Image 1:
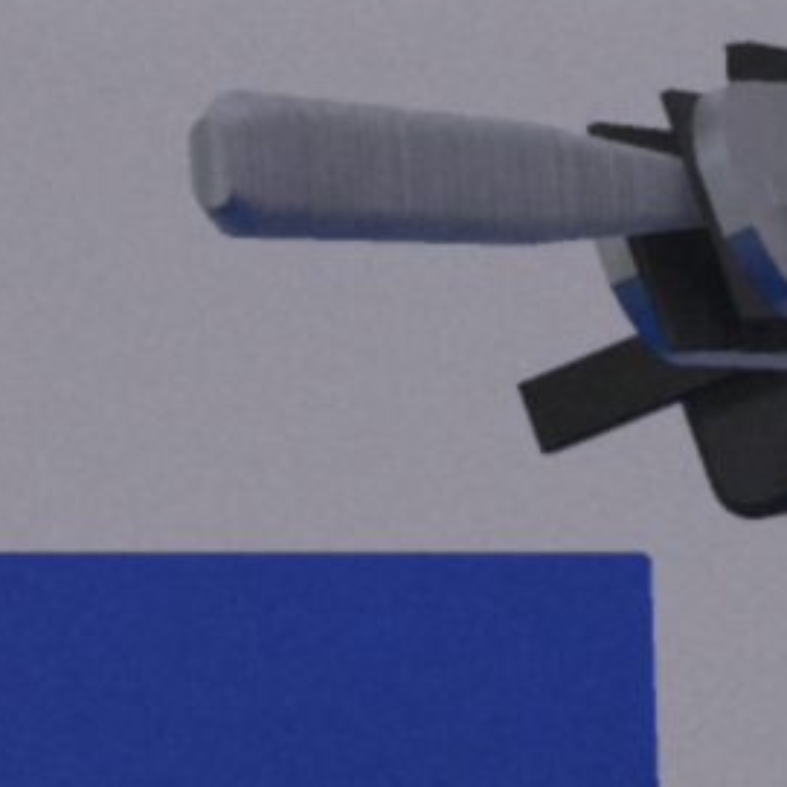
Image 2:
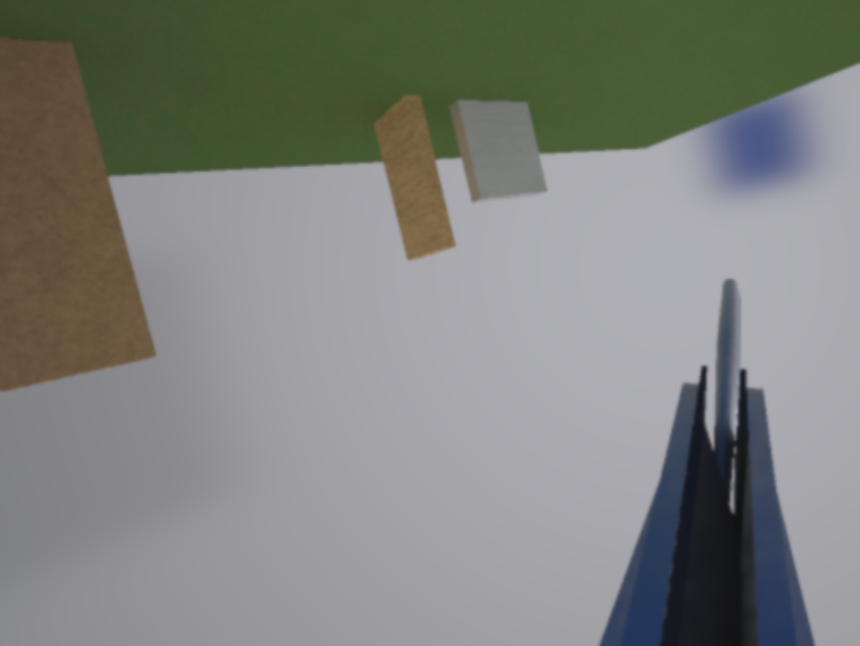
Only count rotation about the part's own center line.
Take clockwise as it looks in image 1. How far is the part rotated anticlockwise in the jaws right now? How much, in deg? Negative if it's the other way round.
-18
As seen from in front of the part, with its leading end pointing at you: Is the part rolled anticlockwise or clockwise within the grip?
Clockwise
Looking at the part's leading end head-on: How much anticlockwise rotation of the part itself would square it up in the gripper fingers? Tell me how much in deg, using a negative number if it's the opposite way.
18
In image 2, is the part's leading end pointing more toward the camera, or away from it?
Away
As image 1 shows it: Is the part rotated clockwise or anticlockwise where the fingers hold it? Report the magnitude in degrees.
Clockwise, 18°
